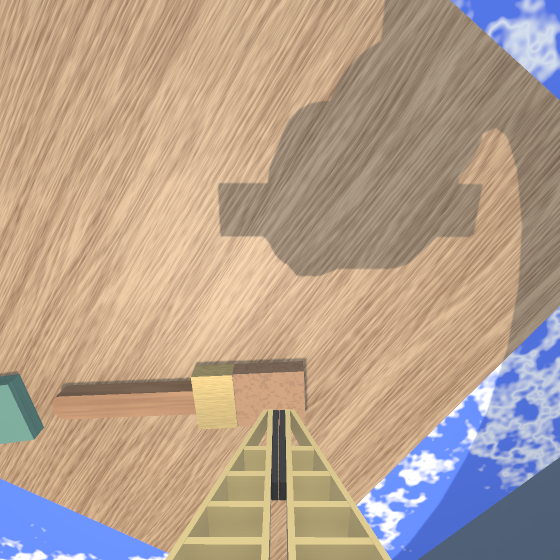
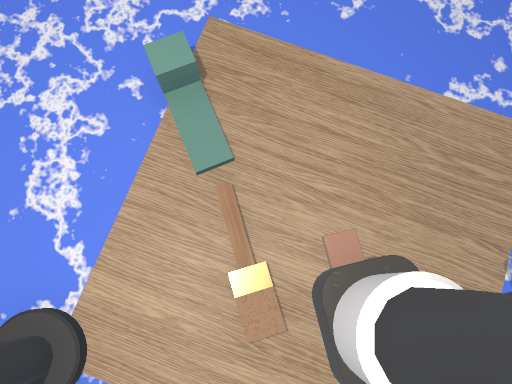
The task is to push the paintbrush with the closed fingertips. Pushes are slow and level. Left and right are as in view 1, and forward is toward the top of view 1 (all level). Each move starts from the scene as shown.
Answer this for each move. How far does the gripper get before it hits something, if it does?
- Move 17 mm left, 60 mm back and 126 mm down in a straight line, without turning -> About 96 mm
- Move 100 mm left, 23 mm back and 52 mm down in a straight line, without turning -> All the way
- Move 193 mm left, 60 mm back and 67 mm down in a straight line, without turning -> All the way
